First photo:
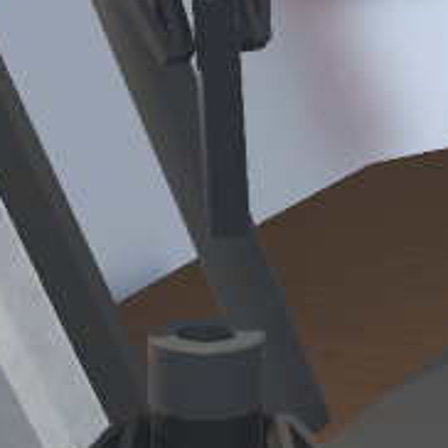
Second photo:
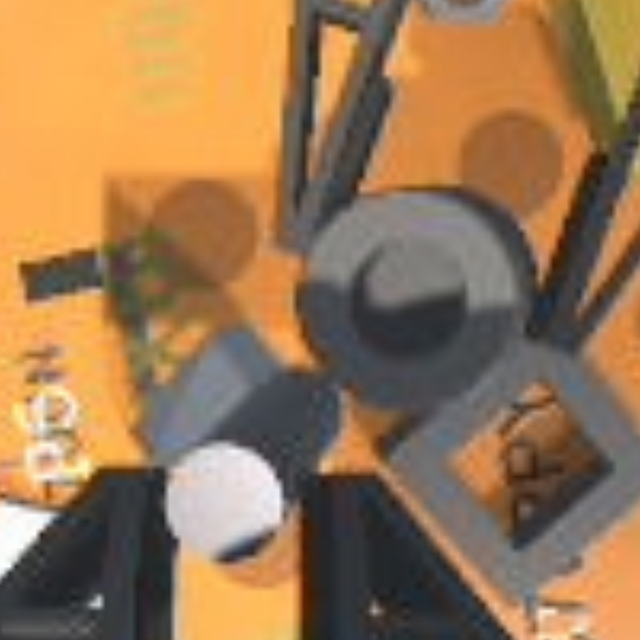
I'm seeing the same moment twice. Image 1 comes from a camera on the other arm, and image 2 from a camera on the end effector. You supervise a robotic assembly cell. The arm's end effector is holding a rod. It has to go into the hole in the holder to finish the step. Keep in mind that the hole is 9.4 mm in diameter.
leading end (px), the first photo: (229, 233)
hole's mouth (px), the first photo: (206, 333)
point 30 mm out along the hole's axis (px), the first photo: (206, 137)
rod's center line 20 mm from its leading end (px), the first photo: (221, 109)
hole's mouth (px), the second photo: (406, 300)
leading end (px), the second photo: (297, 412)
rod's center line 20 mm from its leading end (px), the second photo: (263, 454)
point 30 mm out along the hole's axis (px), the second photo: (351, 329)
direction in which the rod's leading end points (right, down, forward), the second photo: [0.11, -0.16, 0.98]
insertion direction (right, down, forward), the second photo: [0.17, -0.13, 0.98]
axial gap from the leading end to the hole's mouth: 0.0140 m
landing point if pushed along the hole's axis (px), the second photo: (326, 393)
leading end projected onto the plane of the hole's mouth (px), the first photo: (228, 317)
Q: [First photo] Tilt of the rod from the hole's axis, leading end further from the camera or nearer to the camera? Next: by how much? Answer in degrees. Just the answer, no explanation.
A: 0 degrees
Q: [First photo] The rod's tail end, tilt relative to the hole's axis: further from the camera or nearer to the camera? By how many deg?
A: 0 degrees
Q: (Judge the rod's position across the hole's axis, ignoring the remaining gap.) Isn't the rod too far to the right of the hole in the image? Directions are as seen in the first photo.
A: Yes
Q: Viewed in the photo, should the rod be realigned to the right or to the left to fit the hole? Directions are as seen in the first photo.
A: Left
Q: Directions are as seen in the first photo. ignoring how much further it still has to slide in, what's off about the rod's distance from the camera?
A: it's too far
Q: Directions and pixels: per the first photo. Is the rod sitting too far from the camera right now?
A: Yes
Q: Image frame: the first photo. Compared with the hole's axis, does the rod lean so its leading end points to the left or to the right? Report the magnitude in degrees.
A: 4 degrees right
